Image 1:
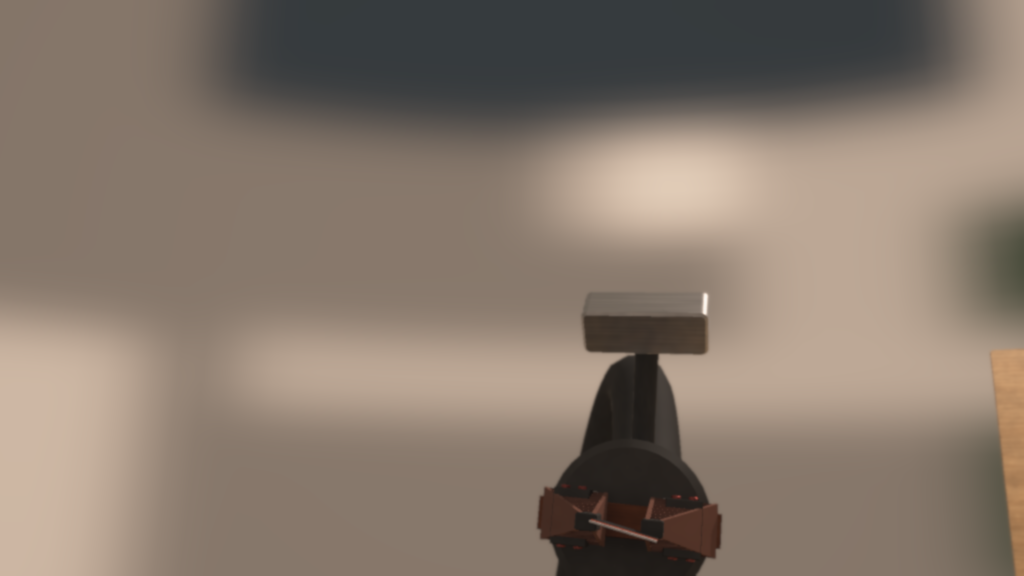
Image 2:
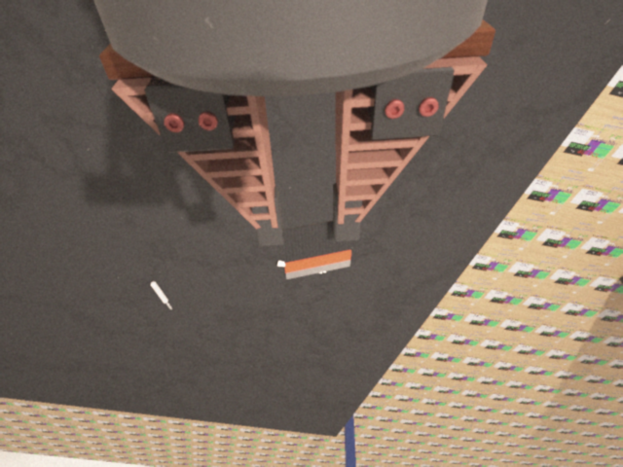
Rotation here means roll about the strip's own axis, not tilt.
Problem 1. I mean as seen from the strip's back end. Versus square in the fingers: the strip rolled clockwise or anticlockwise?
anticlockwise
